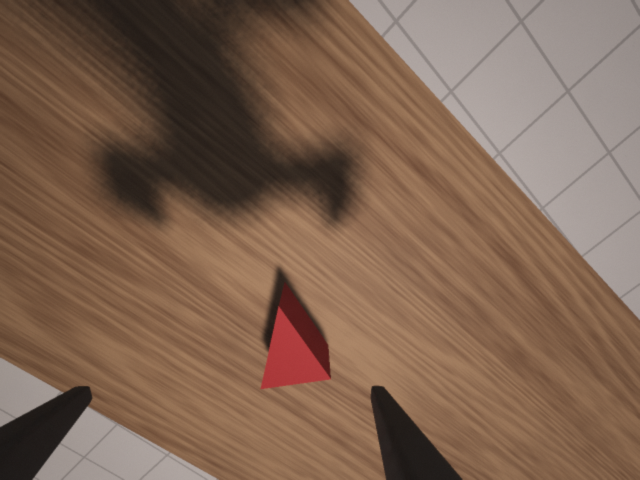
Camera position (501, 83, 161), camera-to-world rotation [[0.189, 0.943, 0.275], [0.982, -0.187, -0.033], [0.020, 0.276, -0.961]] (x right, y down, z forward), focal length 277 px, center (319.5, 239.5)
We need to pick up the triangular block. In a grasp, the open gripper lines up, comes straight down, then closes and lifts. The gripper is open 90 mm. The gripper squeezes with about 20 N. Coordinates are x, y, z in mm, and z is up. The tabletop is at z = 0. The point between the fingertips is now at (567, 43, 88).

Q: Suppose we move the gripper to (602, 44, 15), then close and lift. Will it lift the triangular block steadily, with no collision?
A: Yes
